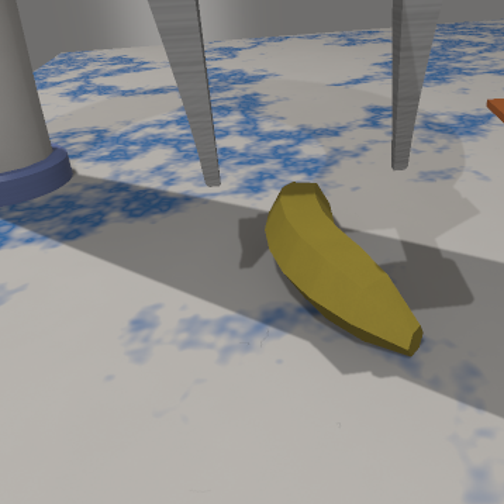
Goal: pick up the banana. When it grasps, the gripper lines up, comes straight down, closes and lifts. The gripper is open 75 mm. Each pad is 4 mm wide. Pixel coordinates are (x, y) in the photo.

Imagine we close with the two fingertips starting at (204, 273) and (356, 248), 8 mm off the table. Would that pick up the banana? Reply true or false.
true
